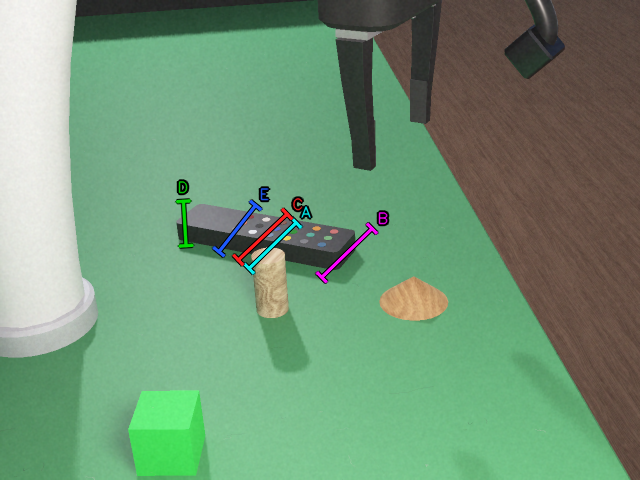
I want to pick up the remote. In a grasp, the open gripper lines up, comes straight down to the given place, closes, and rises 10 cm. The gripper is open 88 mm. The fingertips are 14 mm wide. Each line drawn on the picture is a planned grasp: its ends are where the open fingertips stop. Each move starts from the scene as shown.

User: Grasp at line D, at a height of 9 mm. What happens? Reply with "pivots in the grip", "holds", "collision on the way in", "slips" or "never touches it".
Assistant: slips

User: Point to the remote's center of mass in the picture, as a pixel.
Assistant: (264, 235)

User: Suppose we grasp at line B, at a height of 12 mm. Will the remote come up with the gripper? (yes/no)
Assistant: no
